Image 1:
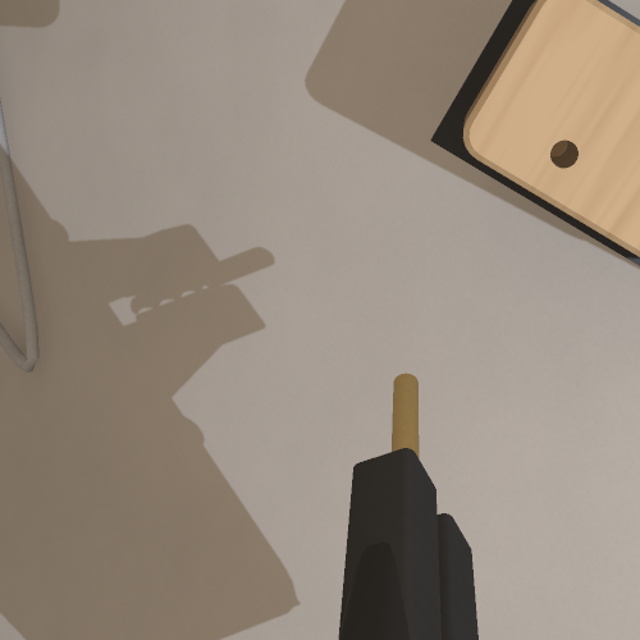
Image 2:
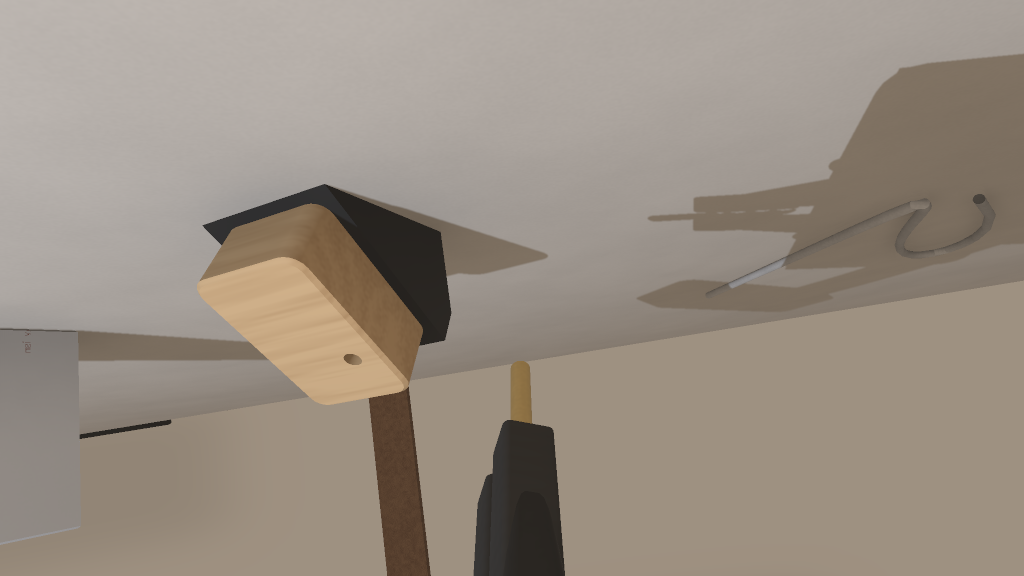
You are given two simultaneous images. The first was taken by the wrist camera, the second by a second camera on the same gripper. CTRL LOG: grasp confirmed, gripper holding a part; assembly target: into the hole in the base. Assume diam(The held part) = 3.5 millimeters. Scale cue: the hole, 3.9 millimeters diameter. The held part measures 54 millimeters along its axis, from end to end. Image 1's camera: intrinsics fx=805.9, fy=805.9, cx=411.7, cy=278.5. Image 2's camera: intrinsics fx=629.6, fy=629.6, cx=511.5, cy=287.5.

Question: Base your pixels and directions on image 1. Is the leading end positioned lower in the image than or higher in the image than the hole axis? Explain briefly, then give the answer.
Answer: Leading end at x=405, y=381, hole at x=564, y=154
Gap along the axis ≈ 7.9 mm
Pushed straight in, it lands at x=409, y=361
Its miss has a component of 209.5 px down in the image
Scale that way ≈ 6.62 px/mm
Offset = 209.5 / 6.62 = 31.6 mm
So: Lower

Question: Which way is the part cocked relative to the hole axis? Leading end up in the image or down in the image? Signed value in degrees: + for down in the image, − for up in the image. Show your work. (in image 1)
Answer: Leading end at x=405, y=381
10 mm back along its center line: x=405, y=428
If it were straight, that would be at x=400, y=411
The difference has a component of 18.8 px down in the image
At about 6.95 px/mm, that's 18.8 / 6.95 = 2.7 mm
Its rear end leans asin(2.7 / 10) = 16° that way, so its leading end points up in the image
So: -16
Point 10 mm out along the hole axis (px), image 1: x=573, y=163
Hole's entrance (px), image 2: x=352, y=359
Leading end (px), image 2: x=520, y=367
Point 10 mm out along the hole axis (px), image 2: x=338, y=399
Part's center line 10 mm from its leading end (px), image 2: x=521, y=404
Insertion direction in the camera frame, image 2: [0.11, -0.72, 0.69]
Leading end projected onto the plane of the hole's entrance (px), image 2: x=524, y=334

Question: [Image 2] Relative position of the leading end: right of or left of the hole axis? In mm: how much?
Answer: Right, 32.1 mm

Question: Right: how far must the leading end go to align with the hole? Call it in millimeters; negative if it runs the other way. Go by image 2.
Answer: -32.1

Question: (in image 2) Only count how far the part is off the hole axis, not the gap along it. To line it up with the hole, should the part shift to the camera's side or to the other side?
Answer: the other side

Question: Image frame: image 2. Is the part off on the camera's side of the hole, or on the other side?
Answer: the camera's side
